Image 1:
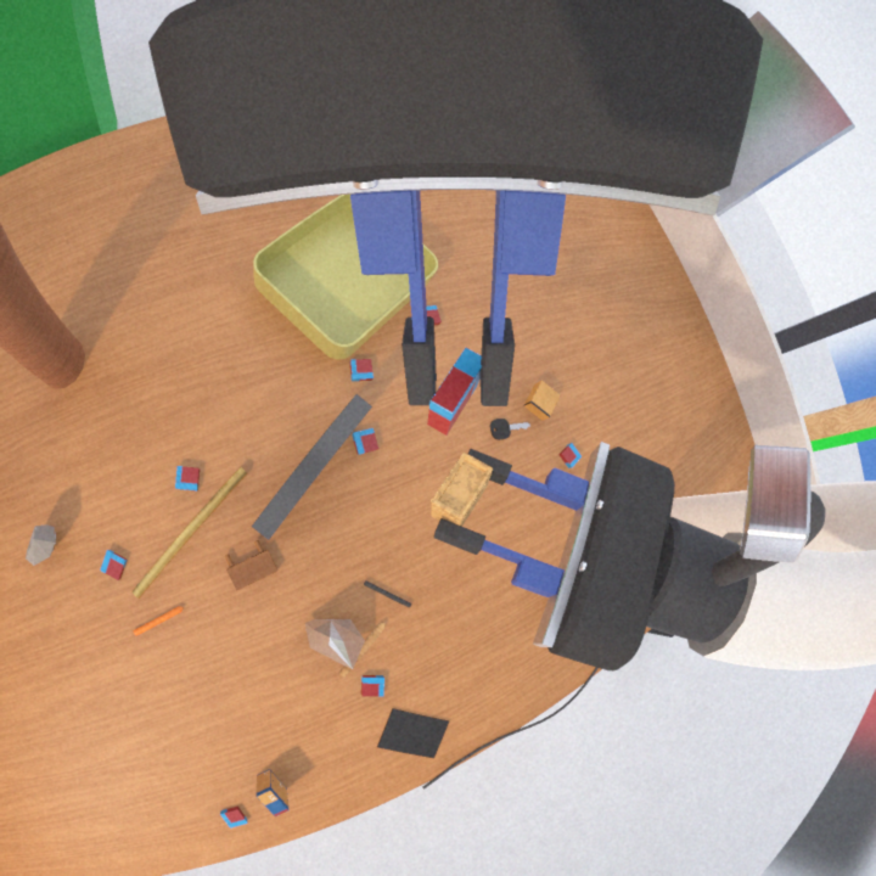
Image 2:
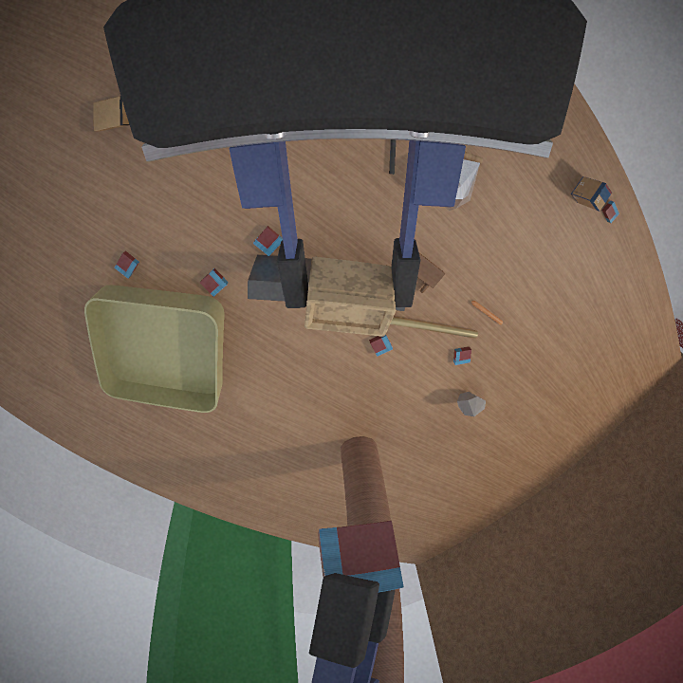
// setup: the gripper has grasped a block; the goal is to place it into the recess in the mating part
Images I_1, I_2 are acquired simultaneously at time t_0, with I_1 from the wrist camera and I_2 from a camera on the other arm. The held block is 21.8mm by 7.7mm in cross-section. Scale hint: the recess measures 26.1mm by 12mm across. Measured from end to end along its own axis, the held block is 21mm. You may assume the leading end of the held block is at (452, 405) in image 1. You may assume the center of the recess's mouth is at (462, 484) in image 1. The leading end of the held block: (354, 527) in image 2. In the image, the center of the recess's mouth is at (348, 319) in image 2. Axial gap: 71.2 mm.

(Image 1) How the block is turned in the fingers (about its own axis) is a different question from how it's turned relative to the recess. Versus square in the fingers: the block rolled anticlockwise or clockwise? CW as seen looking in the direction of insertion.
Clockwise

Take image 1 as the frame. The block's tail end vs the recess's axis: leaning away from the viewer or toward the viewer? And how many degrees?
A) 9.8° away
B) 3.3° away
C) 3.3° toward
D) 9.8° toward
D

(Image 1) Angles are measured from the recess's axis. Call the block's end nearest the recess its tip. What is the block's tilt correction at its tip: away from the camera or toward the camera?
The tip needs 9.8° toward the camera.

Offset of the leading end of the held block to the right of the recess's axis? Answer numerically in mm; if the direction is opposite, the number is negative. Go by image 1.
-8

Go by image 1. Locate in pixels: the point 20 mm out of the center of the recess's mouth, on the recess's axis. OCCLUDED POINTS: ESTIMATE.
(465, 467)

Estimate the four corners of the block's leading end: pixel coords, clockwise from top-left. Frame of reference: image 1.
(458, 375), (477, 386), (446, 436), (427, 424)

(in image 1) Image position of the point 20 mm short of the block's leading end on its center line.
(459, 380)

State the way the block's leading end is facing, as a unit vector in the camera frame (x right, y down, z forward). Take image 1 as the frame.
[-0.07, 0.30, 0.95]

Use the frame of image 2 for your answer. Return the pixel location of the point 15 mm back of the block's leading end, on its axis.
(361, 574)

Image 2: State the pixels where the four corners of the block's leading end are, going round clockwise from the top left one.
(318, 528), (391, 520), (385, 524), (317, 532)

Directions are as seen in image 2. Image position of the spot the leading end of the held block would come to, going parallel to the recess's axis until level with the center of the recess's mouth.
(354, 332)

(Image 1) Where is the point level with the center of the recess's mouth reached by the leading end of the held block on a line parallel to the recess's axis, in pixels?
(445, 482)
